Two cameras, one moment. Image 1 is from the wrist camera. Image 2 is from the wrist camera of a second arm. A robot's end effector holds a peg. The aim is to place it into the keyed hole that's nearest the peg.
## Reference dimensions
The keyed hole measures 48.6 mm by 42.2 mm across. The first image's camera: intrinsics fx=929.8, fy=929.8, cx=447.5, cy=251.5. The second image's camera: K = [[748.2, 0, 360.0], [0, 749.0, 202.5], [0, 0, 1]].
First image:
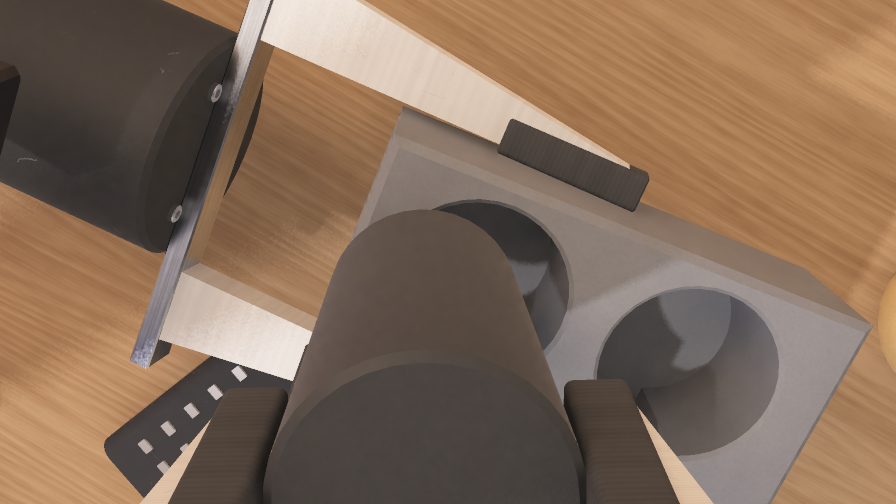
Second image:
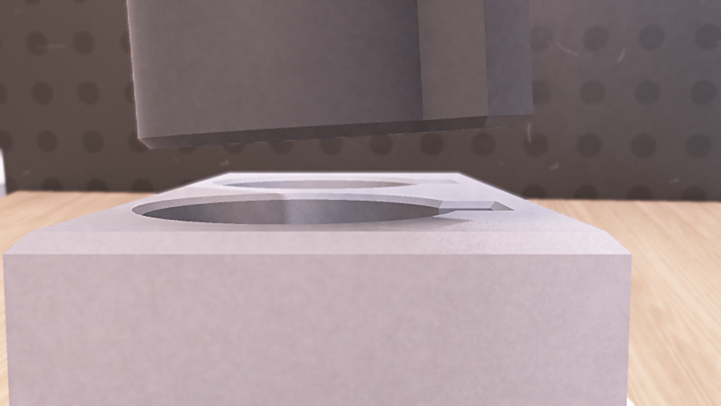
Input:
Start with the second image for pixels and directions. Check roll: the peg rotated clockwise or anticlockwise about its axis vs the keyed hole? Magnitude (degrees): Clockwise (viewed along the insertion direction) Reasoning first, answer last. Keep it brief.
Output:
Across its tip, its midline runs from (189, 147) to (473, 129)
Matched to the keyed hole, that would run from (129, 150) to (492, 128)
So it's rolled about 36° clockwise
Final answer: Clockwise, 36 deg
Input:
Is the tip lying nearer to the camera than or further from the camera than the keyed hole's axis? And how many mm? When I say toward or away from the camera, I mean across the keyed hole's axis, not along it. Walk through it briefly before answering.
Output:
The second image: tip at (310, 139), keyed hole at (298, 205)
The first image: tip at (423, 300), keyed hole at (475, 294)
Let g be the gap along the axis, d the offset away from the second image's camera, and s the offset to the right in the second image
s ≈ 1.7 mm
In the second image it looks 8.0 mm out along the axis: 1.0 g + 0.09 d = 8.0
In the first image it looks -11.3 mm across the axis (right is positive): 0.92 d - 0.39 s = -11.3
Solving: g = 9.0 mm, d = -11.6 mm
Final answer: Nearer, 11.6 mm
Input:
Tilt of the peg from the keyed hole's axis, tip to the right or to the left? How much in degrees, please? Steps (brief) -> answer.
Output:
Tip at (310, 139)
10 mm back along its center line: (305, 56)
If it were straight, that would be at (310, 56)
The difference has a component of 4.9 px to the left
At about 8.3 px/mm, that's 4.9 / 8.3 = 0.6 mm
Its tail end leans asin(0.6 / 10) = 3° that way, so its tip points to the right
Final answer: Right, 3 deg
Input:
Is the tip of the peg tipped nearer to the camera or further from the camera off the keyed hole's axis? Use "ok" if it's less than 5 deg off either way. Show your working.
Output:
Tip at (310, 139)
10 mm back along its center line: (305, 56)
If it were straight, that would be at (310, 56)
The difference has a component of 0.1 px further from the camera
At about 0.86 px/mm, that's 0.1 / 0.86 = 0.1 mm
Its tail end leans asin(0.1 / 10) = 1° that way, so its tip points nearer to the camera
Final answer: ok
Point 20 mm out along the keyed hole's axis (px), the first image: (478, 327)
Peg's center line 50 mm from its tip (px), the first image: (424, 389)
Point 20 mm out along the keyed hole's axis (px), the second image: (297, 58)
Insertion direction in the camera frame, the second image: [0.00, 1.00, 0.09]
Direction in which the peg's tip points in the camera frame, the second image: [0.06, 0.99, 0.09]
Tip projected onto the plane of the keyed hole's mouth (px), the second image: (311, 214)
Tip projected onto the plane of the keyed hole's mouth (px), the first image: (424, 286)
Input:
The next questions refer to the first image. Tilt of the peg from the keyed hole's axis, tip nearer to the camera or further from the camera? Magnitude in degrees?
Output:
Further, 3 deg
